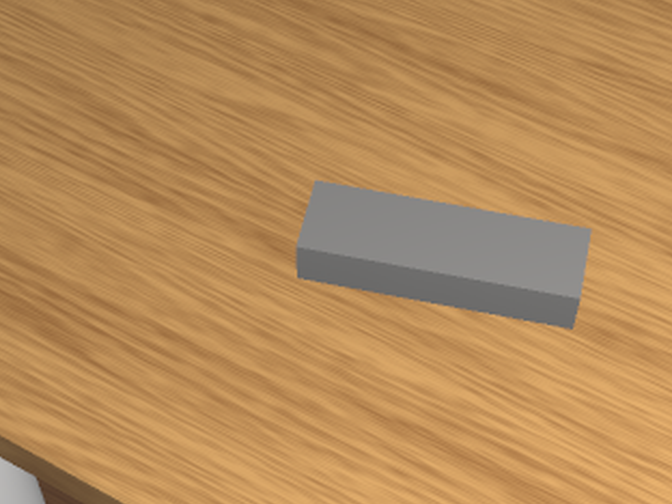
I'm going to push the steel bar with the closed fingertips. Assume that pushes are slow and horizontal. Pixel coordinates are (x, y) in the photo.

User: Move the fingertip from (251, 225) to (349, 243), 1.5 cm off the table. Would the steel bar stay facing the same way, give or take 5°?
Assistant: Yes
